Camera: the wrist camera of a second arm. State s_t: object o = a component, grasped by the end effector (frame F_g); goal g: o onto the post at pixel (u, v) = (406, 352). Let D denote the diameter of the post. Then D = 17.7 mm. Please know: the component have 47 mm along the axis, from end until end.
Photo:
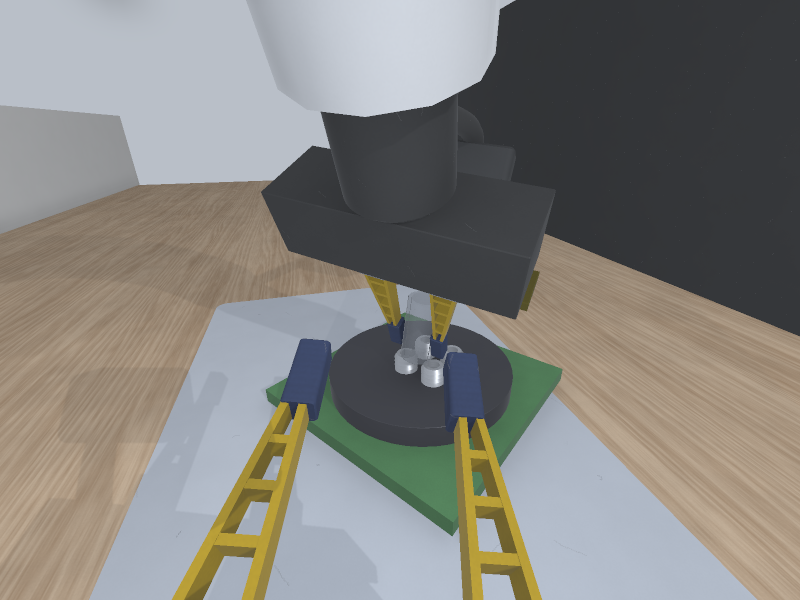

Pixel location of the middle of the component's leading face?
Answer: [416, 355]

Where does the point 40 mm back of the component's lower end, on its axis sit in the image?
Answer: [423, 307]

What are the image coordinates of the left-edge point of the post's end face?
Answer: [397, 352]

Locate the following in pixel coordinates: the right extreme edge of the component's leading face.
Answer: [431, 356]

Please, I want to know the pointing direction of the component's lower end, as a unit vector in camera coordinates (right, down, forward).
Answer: [-0.11, 0.88, 0.45]

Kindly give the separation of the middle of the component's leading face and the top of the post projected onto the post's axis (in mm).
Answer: 1.5 mm

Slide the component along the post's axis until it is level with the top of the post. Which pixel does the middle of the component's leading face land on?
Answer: [416, 357]

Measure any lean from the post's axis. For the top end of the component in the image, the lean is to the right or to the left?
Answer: right

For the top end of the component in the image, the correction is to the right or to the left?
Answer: left

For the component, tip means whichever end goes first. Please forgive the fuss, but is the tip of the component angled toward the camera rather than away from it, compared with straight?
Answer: No

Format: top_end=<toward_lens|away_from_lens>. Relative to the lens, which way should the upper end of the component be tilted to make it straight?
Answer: top_end=away_from_lens

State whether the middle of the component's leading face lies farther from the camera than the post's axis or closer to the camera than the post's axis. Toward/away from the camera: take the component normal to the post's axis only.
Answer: closer
